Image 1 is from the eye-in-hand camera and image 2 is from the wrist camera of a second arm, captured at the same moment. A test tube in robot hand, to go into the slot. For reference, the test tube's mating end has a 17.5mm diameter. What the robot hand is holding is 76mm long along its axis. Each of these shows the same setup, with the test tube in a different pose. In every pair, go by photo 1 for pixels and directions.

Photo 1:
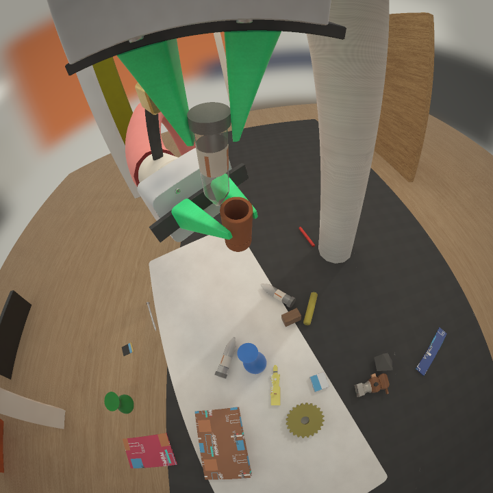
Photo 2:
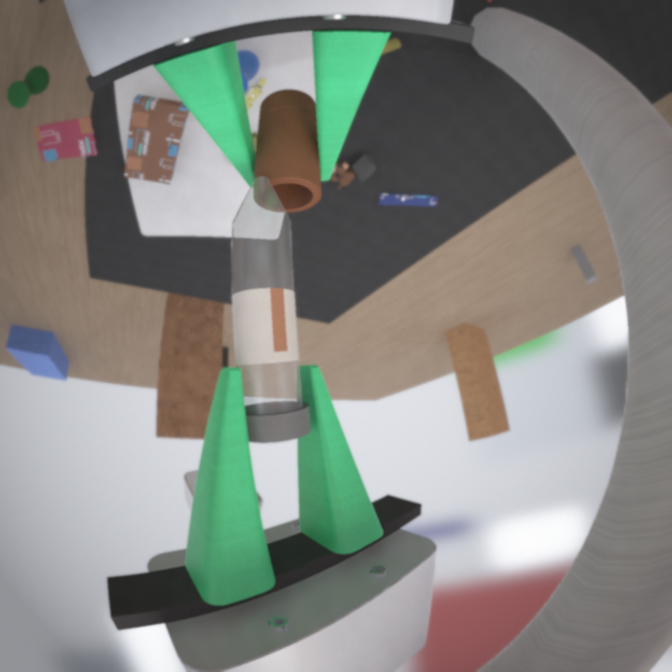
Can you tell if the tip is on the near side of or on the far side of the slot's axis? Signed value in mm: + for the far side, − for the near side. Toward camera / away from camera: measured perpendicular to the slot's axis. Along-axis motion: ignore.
6.8

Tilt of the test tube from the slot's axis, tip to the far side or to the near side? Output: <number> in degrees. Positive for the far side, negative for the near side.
1

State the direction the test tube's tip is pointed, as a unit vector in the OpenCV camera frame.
[-0.04, 0.43, 0.90]

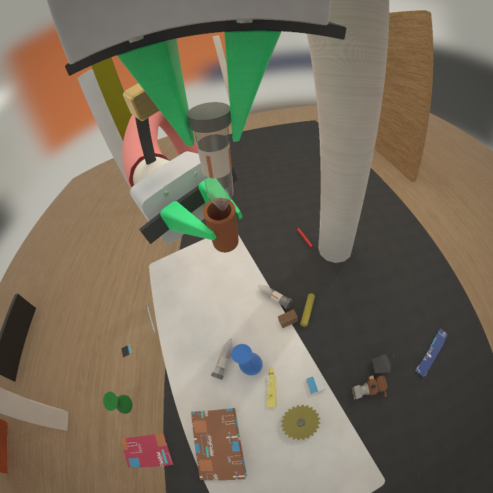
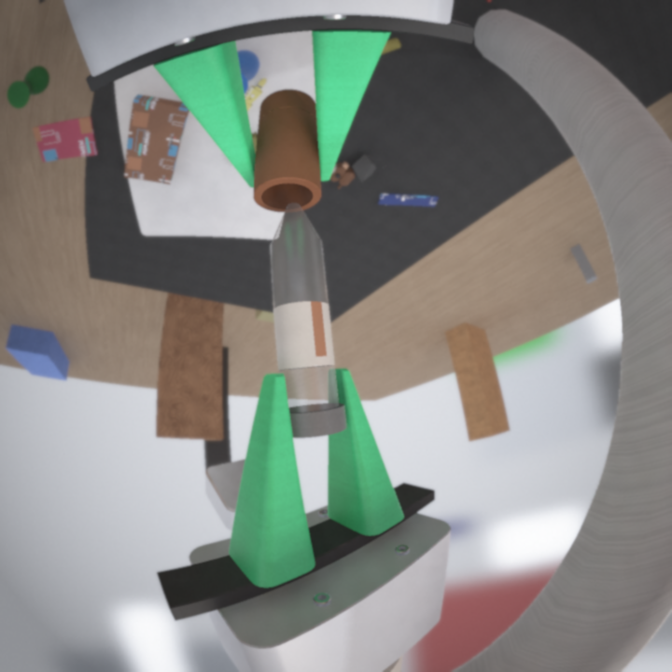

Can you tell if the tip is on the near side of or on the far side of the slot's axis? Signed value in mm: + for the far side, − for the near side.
-1.1

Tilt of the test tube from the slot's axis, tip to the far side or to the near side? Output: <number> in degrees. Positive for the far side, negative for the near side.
-3

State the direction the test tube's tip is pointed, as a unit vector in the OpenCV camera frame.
[0.01, 0.50, 0.87]

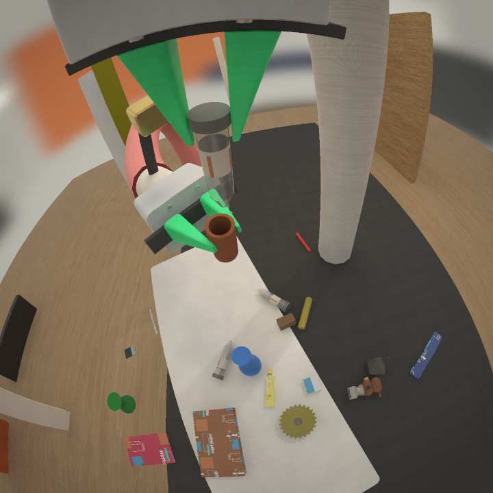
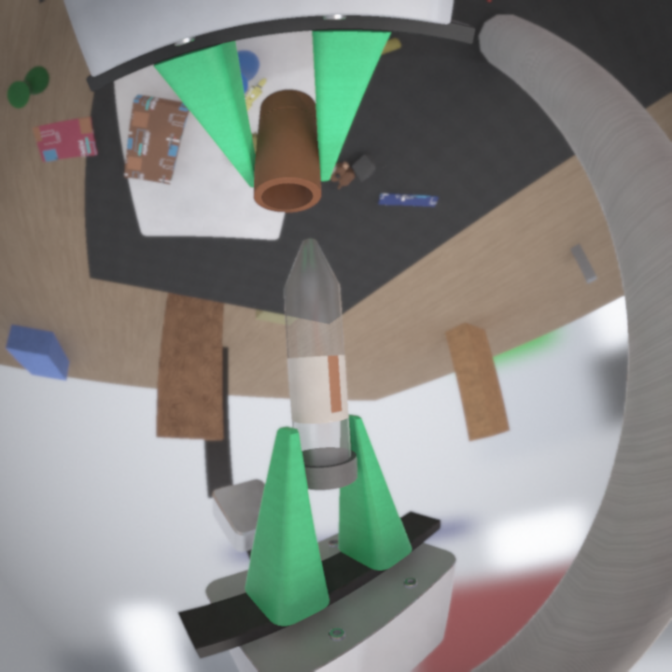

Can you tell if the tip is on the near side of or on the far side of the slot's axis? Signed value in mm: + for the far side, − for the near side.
4.2

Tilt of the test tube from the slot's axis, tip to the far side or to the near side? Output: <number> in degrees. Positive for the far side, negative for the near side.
0

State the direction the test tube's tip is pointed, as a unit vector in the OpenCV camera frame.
[0.02, 0.45, 0.89]

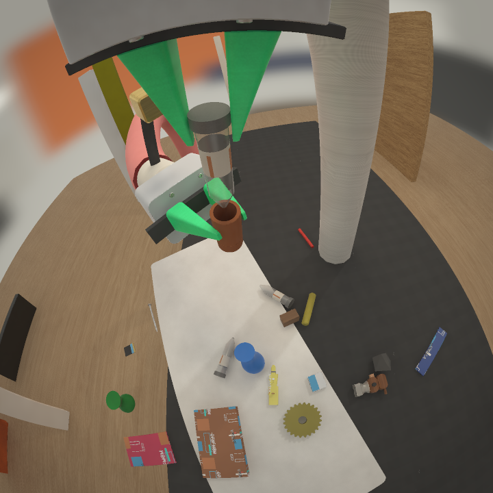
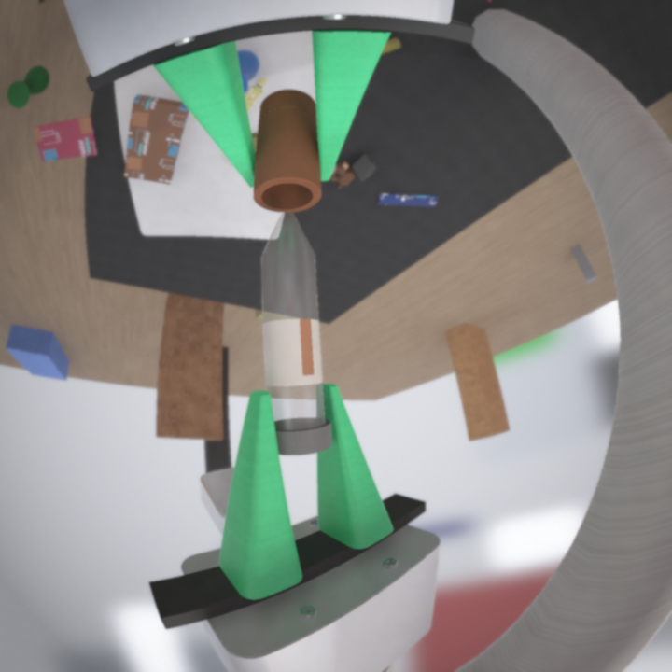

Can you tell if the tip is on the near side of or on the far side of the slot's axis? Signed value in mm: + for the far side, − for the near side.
0.0

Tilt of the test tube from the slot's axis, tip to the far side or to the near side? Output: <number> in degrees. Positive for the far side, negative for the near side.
0

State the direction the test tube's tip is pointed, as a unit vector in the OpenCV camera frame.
[0.02, 0.45, 0.89]

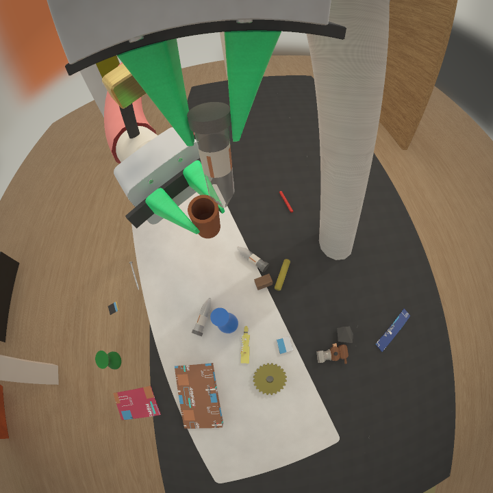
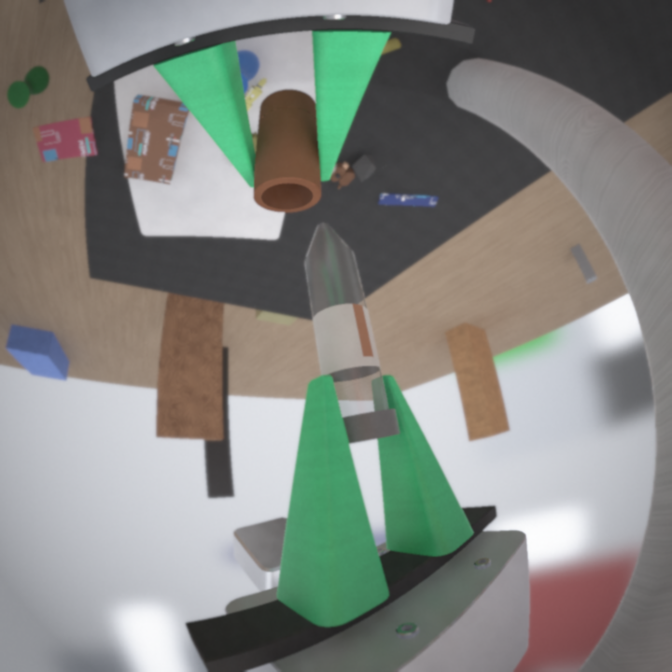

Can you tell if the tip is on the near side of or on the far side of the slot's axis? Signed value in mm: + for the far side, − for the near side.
-3.5

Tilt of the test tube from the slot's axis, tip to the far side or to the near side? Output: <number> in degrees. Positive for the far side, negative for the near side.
-16

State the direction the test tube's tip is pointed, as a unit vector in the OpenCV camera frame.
[0.02, 0.45, 0.89]
